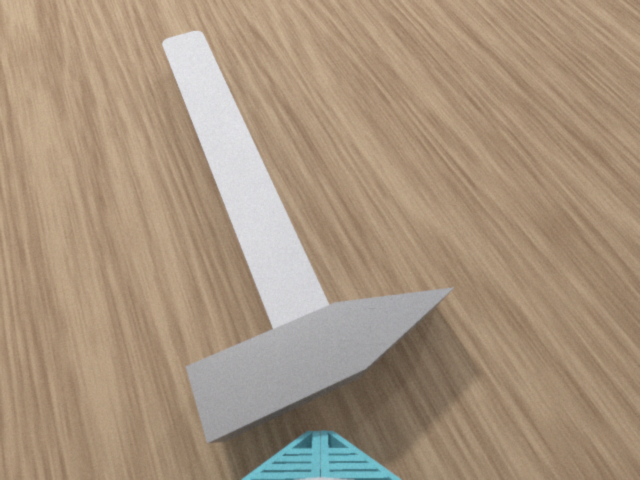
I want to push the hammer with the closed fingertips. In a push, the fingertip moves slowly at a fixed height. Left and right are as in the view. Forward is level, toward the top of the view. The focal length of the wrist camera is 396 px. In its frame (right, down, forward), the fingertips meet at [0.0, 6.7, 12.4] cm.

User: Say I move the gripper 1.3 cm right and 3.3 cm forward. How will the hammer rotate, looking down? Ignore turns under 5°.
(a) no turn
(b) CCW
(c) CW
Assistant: b

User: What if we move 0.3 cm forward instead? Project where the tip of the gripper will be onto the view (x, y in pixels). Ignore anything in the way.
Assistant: [319, 444]

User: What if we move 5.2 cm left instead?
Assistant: [155, 453]
